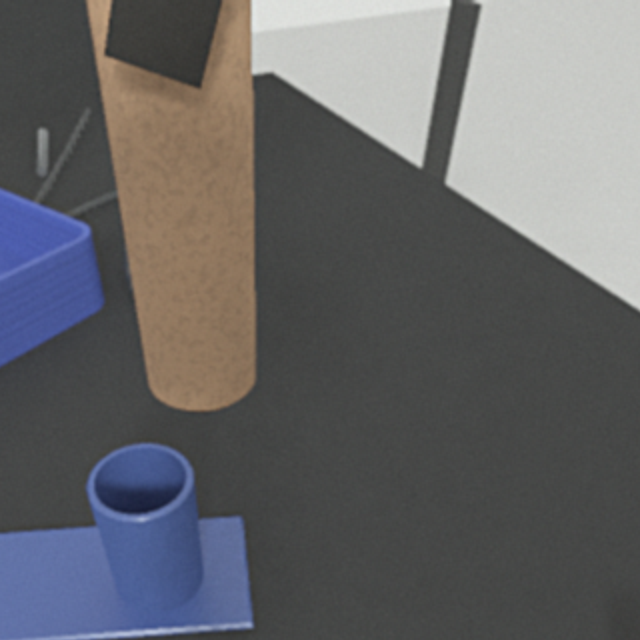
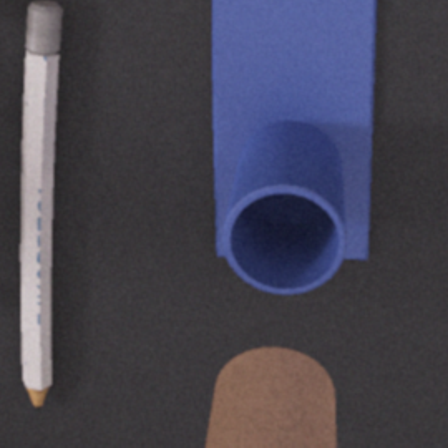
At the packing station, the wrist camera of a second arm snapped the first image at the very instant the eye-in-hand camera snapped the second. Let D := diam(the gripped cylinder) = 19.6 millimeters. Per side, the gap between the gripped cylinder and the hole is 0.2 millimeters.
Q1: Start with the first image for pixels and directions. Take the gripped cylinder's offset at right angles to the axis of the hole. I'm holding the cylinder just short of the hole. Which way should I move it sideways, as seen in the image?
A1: Left.
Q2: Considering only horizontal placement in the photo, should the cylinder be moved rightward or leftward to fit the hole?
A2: It should be moved leftward.
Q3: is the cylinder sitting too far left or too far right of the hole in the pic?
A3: too far right
